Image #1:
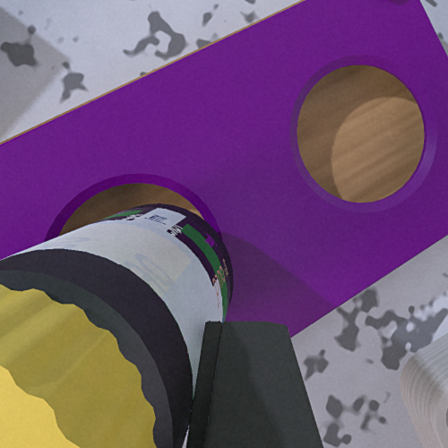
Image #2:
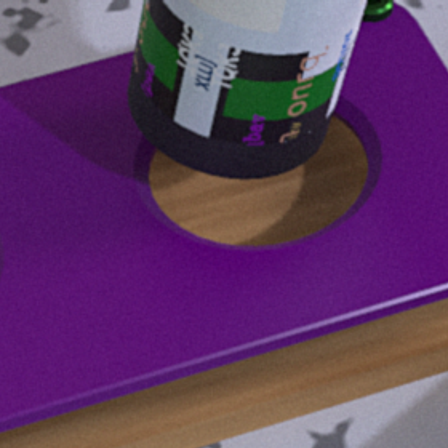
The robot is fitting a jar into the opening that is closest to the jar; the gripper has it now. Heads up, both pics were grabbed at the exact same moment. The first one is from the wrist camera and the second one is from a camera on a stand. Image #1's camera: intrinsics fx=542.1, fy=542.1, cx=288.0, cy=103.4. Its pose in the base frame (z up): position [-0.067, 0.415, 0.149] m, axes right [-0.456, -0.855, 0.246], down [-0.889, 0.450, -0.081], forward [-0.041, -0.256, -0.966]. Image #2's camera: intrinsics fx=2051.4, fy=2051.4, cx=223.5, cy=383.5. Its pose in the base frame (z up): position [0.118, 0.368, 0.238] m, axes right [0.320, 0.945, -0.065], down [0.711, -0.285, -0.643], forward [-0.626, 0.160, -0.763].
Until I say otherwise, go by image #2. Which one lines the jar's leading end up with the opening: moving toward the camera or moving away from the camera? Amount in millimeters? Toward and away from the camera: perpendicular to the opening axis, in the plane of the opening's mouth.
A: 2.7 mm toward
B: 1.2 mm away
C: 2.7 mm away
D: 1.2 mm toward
A
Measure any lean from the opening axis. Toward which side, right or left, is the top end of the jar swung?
right
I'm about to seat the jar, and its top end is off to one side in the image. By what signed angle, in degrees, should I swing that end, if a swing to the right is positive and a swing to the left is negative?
-13°
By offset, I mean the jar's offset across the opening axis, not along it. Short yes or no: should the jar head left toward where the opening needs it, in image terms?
No
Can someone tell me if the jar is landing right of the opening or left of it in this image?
It's landing left of it.
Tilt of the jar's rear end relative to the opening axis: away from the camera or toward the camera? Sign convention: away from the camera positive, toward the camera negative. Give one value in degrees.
-3
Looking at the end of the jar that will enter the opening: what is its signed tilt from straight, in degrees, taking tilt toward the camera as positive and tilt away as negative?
-3°
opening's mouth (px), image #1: [135, 263]
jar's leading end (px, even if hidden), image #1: [158, 279]
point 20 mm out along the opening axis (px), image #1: [132, 288]
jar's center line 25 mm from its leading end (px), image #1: [118, 321]
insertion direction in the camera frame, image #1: [-0.25, 0.08, 0.97]
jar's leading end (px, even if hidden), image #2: [226, 114]
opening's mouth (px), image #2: [257, 160]
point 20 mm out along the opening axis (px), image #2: [249, 52]
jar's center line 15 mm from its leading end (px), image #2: [245, 36]
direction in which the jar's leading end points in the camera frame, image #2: [-0.17, 0.61, 0.78]
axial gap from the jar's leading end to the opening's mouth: 6.6 mm
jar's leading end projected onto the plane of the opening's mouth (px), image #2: [229, 149]
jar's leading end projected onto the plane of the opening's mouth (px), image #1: [158, 271]
